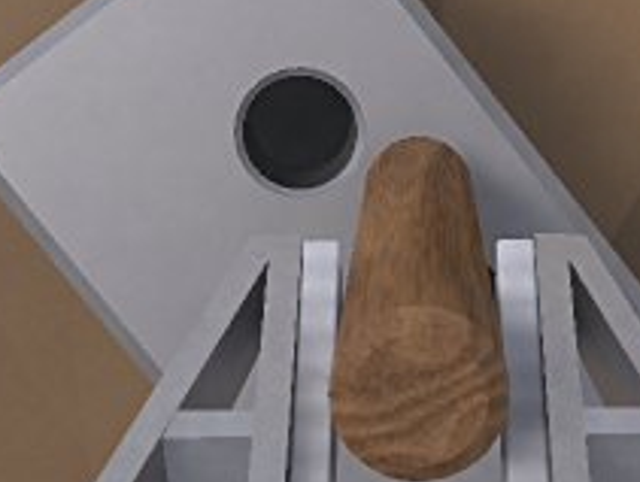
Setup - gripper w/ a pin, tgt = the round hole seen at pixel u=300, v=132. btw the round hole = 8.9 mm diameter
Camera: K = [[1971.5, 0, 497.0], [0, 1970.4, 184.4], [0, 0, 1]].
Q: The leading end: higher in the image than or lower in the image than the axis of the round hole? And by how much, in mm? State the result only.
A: Lower, 4.3 mm

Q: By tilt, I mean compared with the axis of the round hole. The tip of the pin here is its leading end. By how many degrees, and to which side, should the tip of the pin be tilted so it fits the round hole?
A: 3° to the left

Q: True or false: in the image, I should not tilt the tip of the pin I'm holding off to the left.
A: False

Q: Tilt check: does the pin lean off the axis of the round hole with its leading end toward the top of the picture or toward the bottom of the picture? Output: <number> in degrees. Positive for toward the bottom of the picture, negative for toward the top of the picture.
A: -4

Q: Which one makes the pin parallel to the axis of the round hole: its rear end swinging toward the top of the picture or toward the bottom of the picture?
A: Up

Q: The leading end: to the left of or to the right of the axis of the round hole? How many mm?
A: Right, 9.1 mm

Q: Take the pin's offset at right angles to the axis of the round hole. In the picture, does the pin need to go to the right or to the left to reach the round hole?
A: It needs to go to the left.

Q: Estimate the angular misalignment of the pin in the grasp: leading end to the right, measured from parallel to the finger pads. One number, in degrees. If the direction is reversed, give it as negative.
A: 0

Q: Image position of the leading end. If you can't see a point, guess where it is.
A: x=418, y=187

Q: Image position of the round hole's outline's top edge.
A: x=299, y=75

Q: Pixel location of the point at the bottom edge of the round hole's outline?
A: x=300, y=190

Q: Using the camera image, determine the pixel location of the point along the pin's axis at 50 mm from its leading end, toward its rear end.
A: x=419, y=328

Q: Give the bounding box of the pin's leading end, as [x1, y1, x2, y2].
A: [378, 148, 458, 226]

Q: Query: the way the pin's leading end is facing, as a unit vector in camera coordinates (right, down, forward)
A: [-0.04, -0.15, 0.99]

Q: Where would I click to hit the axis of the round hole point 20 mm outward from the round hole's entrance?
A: x=298, y=146

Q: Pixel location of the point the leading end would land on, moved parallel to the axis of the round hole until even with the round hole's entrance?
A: x=418, y=187

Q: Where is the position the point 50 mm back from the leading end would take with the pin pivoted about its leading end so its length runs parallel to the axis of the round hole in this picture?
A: x=470, y=256

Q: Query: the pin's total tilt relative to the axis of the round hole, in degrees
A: 5°
